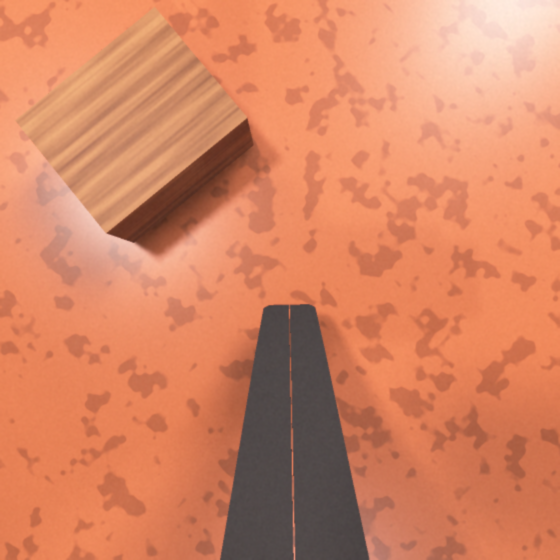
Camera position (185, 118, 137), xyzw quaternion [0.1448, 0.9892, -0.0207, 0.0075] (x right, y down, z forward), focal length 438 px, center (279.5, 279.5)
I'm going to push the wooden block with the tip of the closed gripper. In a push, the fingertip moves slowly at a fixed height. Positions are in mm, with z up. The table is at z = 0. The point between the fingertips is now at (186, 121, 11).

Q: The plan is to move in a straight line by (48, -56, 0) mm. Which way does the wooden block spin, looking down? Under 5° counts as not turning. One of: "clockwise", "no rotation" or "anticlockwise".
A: clockwise

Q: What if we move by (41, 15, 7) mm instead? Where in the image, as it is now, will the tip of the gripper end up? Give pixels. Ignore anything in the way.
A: (160, 406)
